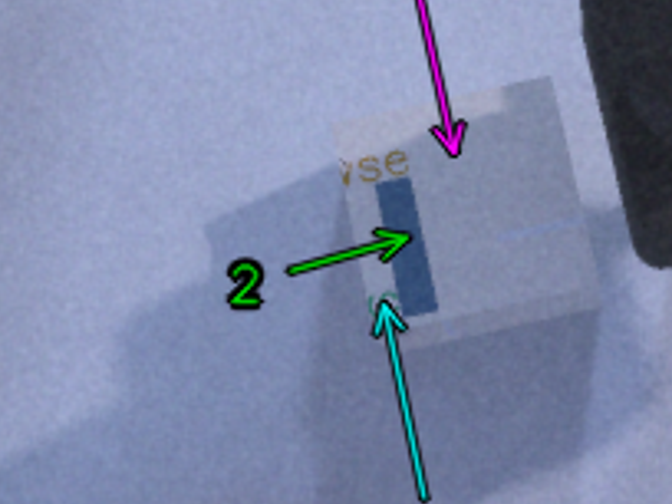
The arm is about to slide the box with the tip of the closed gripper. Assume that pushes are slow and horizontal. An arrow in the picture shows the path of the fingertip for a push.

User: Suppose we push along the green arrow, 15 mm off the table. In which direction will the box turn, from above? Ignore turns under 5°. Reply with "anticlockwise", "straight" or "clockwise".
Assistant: straight
